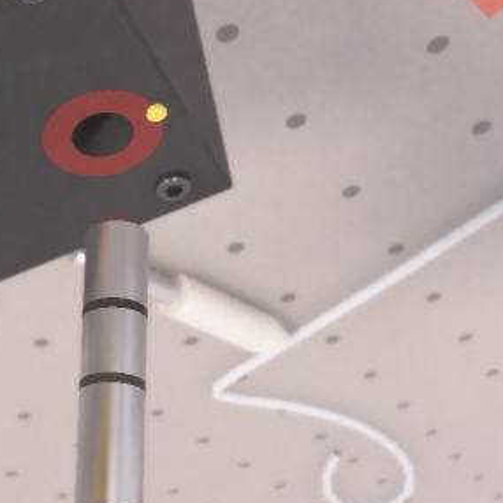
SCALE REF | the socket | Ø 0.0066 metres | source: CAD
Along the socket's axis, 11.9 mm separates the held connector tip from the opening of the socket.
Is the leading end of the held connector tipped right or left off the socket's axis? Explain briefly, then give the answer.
Leading end at (117, 227)
20 mm back along its center line: (111, 418)
If it were straight, that would be at (145, 404)
The difference has a component of 36.7 px left
At about 10.76 px/mm, that's 36.7 / 10.76 = 3.4 mm
Its tail end leans asin(3.4 / 20) = 10° that way, so its leading end points right
Answer: right

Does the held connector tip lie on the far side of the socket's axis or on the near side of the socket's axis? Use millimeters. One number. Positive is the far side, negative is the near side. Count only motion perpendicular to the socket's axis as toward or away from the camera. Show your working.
Leading end at (117, 227), socket at (102, 135)
Gap along the axis ≈ 11.9 mm
Pushed straight in, it lands at (102, 135)
Its miss has a component of 0.6 px to the far side
Scale that way ≈ 6.71 px/mm
Offset = 0.6 / 6.71 = 0.1 mm
Answer: 0.1

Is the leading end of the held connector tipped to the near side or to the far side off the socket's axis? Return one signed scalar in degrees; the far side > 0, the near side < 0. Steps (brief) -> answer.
If it were straight, the held connector would be seen about 53° from end-on
It's seen about 61° from end-on
Its tail end leans 61 - 53 = 8° to the far side, so its leading end points to the near side
Answer: -8
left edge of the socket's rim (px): (71, 140)
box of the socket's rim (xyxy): [71, 111, 134, 156]
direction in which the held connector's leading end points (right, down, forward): [0.03, -0.96, 0.26]
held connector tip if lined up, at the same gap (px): (117, 227)
